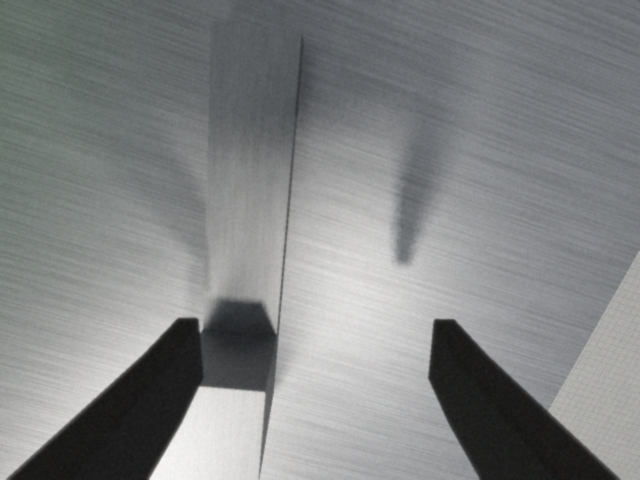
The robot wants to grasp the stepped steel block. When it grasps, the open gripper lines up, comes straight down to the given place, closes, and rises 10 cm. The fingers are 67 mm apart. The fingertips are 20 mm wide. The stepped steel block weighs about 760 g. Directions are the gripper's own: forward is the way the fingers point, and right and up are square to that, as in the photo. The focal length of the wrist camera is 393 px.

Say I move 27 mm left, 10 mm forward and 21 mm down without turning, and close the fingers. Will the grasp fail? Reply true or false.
false

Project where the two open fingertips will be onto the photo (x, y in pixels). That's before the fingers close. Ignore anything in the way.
[131, 387] and [334, 388]
